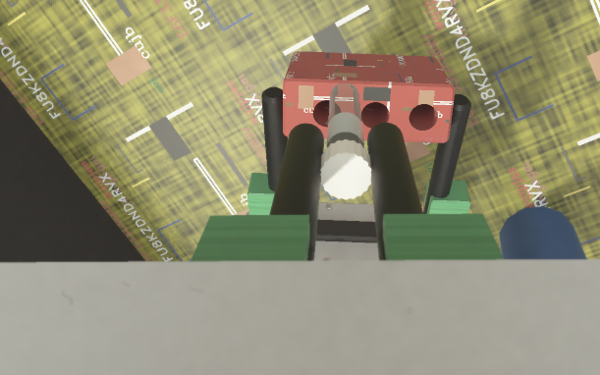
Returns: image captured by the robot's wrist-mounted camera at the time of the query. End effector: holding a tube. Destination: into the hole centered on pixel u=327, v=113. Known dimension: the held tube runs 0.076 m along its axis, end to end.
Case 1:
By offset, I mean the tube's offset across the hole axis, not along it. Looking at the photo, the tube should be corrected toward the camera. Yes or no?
No
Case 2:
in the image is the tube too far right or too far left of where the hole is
too far right
